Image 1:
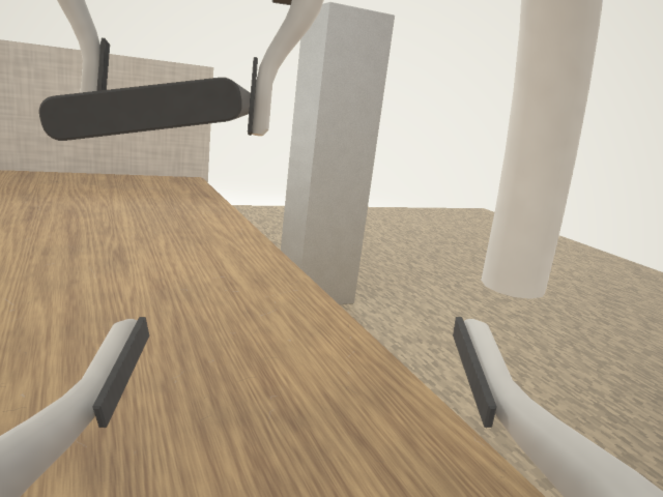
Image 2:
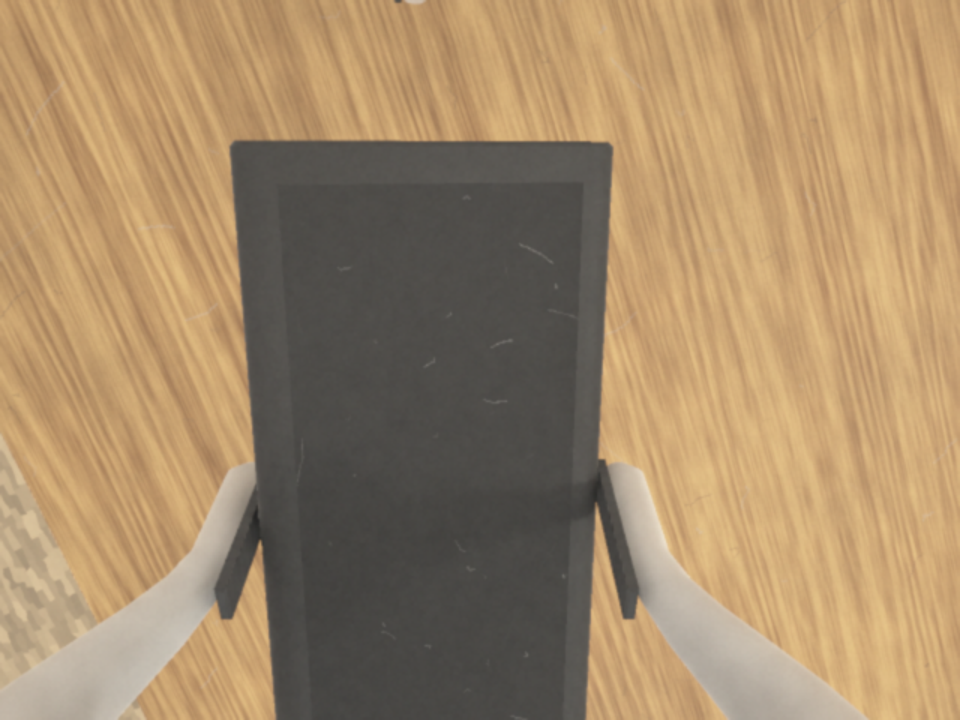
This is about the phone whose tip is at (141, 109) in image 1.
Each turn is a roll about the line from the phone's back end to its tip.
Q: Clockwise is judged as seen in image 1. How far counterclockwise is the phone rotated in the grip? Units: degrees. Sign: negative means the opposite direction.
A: 13
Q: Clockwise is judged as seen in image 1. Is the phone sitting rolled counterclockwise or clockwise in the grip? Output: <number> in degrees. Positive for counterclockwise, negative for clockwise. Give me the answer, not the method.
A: 13
